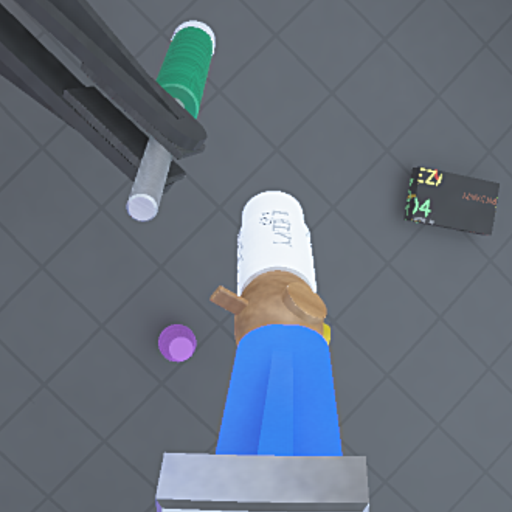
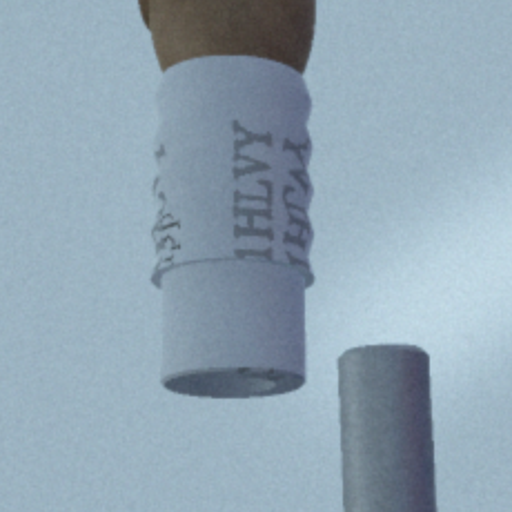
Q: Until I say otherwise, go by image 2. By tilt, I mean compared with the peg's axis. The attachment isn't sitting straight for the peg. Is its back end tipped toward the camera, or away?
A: Away
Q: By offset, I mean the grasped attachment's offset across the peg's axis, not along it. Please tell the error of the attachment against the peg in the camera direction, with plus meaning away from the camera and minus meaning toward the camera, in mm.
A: +25.8 mm
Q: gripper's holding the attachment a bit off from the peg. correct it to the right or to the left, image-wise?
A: to the right
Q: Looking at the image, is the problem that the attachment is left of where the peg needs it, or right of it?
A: It's left of it.
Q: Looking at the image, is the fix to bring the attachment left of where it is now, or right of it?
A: The fix is to bring it right.
